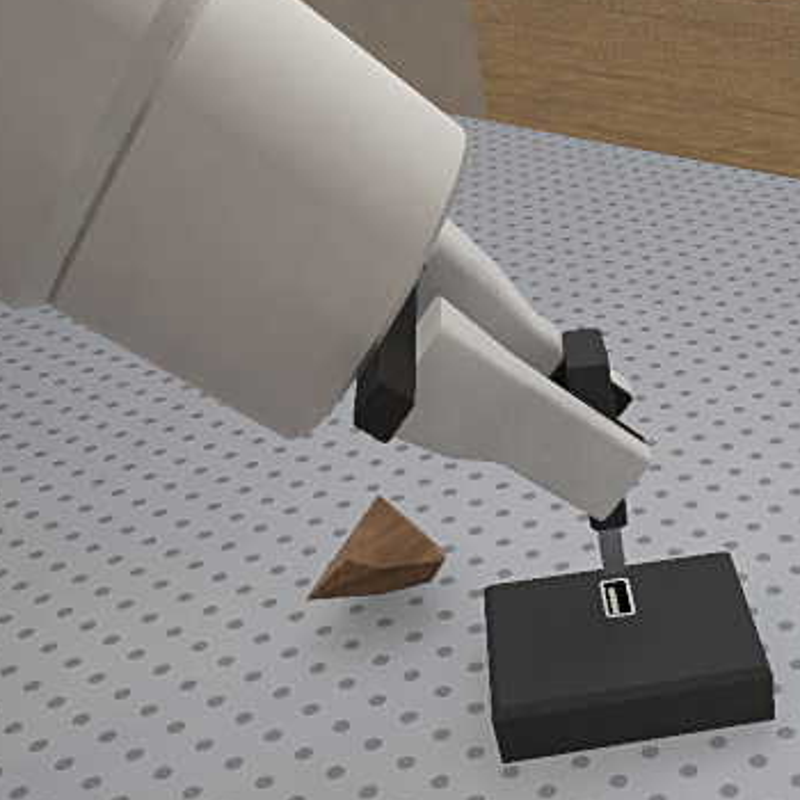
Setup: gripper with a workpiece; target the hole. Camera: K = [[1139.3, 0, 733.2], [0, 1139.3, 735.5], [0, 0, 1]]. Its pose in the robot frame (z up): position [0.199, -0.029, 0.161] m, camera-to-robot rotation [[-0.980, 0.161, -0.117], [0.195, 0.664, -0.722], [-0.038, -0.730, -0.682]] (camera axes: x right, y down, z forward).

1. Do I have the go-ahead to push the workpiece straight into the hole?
Yes. It's lined up and straight, so push it straight in.

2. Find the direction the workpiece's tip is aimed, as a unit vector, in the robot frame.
[0.00, 0.00, -1.00]

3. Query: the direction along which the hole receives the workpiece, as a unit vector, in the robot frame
[0.00, 0.00, -1.00]

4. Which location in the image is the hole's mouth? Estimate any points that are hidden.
(617, 597)

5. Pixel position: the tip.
(612, 558)

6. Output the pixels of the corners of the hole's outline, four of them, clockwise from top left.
(603, 583), (624, 580), (632, 612), (609, 615)

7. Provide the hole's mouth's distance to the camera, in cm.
25.3 cm

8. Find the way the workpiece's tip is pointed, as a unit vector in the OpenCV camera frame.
[0.04, 0.73, 0.68]

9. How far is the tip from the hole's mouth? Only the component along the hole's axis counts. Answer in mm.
10.3 mm

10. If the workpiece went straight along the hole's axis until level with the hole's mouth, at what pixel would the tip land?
(617, 597)

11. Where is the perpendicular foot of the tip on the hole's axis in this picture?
(612, 558)
